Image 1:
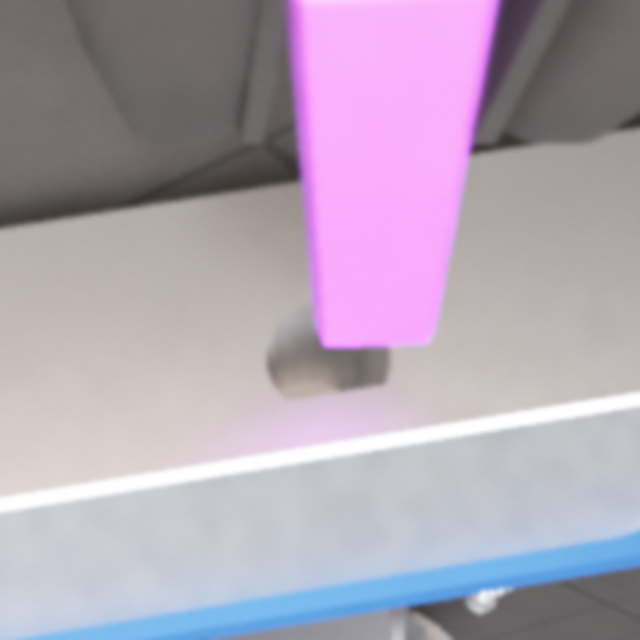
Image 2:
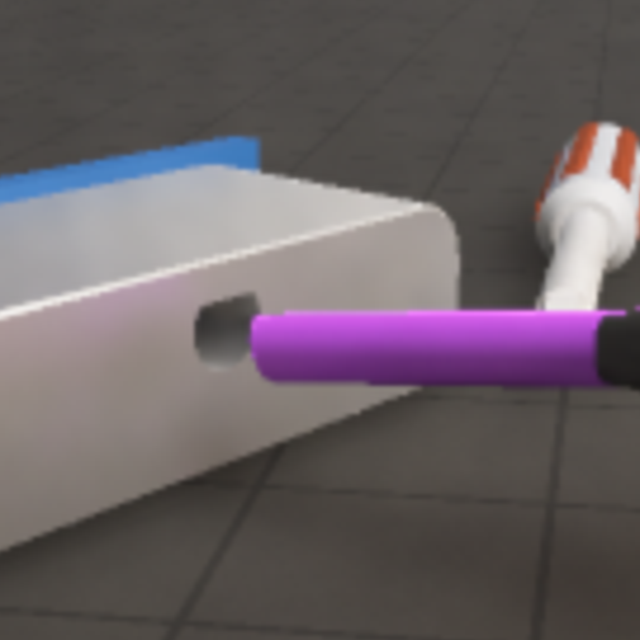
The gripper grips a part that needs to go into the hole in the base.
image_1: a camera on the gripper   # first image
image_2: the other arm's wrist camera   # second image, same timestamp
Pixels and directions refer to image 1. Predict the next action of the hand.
Swing the part's back end 4° right and 12° away from the camera, pivoting on its leading end. Twist it 10° counterclockwise, as seen from its back end. Shift the part 2.9 mm left. Then guide it straight in.
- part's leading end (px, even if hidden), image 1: (375, 312)
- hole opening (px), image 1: (328, 358)
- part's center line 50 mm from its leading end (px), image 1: (386, 84)
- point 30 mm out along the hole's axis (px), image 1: (369, 187)
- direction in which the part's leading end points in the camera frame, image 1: [0.12, 0.10, 0.99]
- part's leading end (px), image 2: (272, 339)
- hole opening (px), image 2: (227, 325)
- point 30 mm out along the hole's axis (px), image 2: (418, 378)
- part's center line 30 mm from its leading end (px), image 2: (498, 339)
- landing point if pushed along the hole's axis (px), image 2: (211, 322)
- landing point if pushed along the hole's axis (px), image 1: (360, 363)
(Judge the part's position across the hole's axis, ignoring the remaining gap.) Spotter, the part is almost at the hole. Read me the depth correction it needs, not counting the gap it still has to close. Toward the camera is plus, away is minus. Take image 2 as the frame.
-2.9 mm
